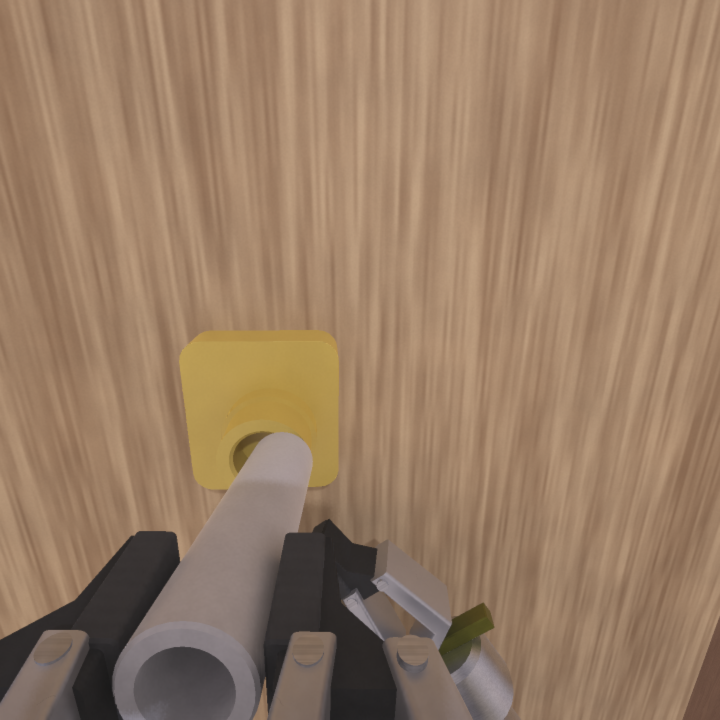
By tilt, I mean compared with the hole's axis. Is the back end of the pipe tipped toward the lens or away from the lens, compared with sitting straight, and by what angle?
Toward the lens, 10°

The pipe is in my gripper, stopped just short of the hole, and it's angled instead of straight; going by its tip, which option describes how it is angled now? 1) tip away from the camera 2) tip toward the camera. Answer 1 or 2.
1

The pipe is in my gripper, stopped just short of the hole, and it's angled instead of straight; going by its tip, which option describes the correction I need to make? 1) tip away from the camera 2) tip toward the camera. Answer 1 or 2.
2

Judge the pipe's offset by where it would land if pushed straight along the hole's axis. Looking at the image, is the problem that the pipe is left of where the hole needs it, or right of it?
It's right of it.

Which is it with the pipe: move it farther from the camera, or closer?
Move it farther from the camera, 3.0 mm.

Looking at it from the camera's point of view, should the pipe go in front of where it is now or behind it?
behind

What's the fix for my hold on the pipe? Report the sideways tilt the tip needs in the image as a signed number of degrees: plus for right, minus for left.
-6°

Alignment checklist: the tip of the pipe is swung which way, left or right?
right

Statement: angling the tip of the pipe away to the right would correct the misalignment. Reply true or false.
false
